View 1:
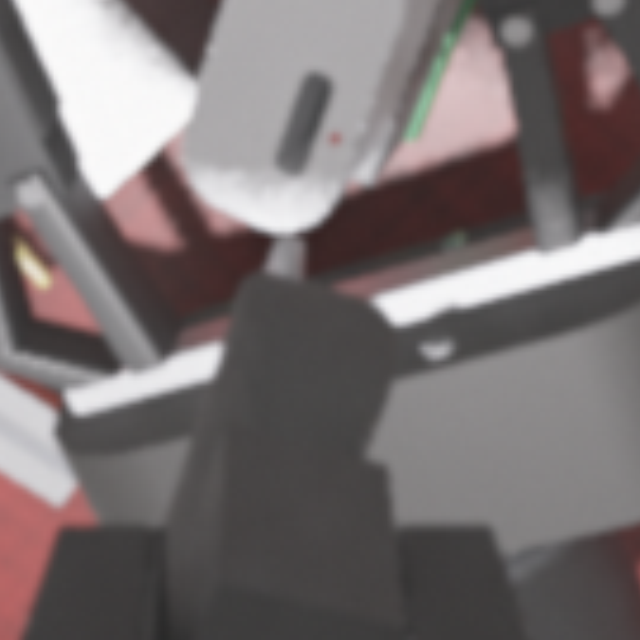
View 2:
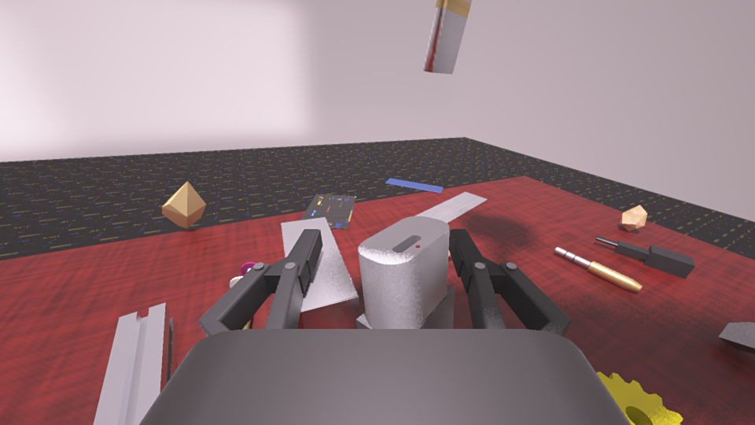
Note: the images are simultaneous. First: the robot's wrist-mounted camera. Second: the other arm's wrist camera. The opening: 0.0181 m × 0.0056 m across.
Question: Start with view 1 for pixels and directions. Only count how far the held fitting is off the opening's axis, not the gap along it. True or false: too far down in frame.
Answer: True

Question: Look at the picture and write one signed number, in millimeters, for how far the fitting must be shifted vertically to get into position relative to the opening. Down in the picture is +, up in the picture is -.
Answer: -4 mm

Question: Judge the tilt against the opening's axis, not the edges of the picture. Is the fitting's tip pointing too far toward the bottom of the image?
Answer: No

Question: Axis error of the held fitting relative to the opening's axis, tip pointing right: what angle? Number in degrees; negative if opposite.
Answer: -15.4

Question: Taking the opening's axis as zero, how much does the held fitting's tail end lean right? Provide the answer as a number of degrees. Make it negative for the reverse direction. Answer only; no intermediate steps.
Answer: +15.4

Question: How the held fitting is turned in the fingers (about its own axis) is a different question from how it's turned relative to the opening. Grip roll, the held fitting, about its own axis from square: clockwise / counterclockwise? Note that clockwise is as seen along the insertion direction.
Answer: clockwise

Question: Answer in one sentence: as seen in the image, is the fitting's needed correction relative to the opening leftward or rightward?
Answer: Its needed correction is leftward.

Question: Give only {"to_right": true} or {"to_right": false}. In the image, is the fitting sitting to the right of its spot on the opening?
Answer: {"to_right": true}
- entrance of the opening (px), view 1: (303, 125)
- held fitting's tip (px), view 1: (274, 289)
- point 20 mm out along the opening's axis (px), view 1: (270, 158)
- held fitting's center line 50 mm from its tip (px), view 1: (274, 510)
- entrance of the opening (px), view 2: (407, 243)
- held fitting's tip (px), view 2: (438, 72)
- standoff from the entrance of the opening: 66 mm
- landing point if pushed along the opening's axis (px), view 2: (435, 251)
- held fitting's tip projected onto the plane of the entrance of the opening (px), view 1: (383, 153)

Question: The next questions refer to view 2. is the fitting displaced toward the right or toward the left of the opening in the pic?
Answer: toward the right

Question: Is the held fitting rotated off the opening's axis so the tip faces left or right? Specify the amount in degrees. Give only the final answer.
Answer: left, 13.4°
